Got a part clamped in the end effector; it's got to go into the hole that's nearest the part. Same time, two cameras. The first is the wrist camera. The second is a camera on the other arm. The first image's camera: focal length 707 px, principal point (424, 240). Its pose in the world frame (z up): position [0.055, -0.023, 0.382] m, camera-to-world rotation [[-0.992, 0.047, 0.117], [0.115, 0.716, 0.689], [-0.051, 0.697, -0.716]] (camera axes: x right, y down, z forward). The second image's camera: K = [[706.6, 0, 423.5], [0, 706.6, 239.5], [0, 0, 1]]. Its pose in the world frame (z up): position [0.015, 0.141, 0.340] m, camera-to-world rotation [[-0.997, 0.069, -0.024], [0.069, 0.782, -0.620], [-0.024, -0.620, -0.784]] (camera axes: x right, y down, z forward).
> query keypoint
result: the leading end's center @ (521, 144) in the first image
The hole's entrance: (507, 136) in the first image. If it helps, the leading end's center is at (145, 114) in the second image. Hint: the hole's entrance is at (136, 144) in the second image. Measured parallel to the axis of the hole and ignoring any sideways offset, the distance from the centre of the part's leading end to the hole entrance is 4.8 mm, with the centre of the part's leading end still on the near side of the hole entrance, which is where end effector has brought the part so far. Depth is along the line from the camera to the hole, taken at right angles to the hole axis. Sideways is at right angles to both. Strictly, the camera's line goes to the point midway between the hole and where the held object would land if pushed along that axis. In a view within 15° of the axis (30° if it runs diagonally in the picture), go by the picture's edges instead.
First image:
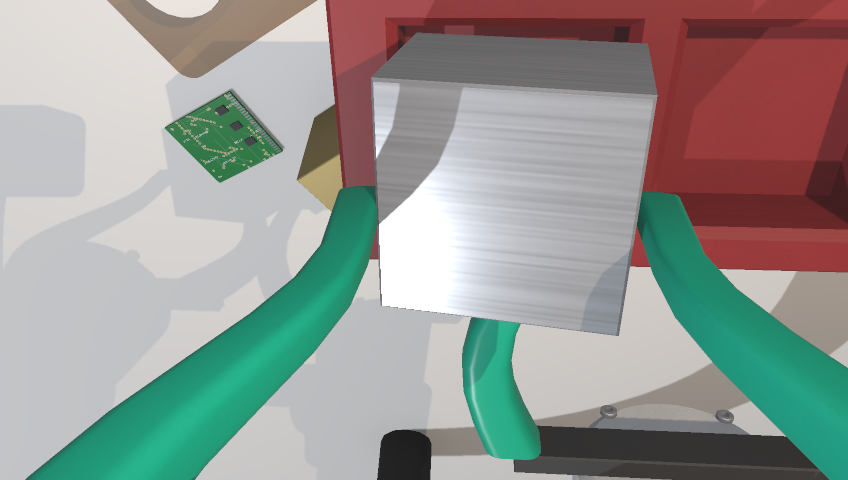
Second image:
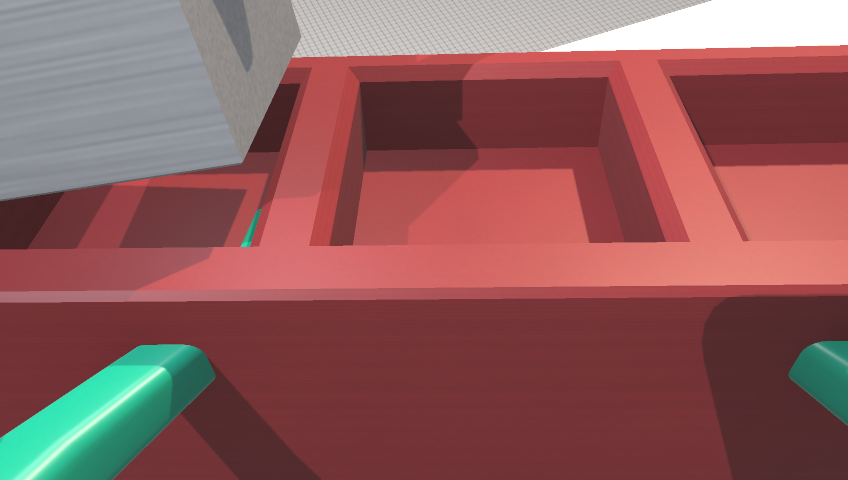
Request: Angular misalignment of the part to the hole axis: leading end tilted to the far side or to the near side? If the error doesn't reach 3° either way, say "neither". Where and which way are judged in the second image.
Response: near side
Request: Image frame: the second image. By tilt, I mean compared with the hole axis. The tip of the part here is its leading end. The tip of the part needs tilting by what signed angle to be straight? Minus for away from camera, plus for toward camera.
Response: -8°
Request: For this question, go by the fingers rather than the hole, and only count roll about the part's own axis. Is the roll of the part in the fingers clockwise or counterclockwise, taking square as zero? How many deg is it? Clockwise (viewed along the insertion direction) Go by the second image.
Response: 0°
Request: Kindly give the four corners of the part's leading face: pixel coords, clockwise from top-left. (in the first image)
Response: (420, 34), (644, 45), (615, 245), (421, 225)
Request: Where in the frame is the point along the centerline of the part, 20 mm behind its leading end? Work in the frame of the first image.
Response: (509, 188)
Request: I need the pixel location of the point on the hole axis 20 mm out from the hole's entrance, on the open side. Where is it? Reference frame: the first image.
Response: (510, 186)
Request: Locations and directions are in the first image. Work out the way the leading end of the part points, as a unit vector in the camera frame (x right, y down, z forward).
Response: [0.22, -0.48, 0.85]
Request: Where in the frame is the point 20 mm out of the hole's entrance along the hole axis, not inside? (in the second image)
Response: (90, 17)
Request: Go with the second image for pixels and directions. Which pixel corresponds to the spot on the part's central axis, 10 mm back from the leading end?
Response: (114, 49)
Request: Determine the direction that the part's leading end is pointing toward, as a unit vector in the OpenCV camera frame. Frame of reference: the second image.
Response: [0.19, 0.79, 0.58]
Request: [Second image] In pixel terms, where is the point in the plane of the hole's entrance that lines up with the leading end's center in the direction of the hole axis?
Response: (154, 142)
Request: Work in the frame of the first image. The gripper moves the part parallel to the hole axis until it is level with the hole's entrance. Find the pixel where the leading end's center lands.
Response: (520, 133)
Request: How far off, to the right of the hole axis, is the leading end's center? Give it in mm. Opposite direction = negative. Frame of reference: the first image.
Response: 2.6
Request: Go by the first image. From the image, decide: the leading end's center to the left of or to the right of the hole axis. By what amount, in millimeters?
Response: 2.6 mm right
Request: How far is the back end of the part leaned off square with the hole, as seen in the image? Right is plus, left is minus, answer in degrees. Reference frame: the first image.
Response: -8°
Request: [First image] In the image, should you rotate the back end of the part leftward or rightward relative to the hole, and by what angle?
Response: Rightward, 8°
